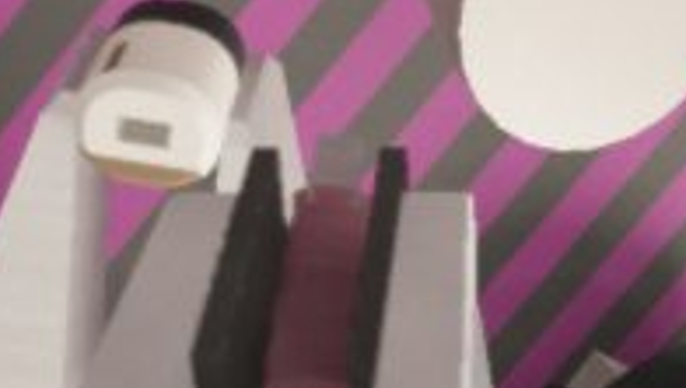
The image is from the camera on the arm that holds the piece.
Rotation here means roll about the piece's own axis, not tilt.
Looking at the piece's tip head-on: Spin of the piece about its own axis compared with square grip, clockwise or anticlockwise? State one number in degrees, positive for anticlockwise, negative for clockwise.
8
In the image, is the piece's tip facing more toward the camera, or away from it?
away
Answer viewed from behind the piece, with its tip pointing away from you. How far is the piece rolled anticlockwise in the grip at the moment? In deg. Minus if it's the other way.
-8
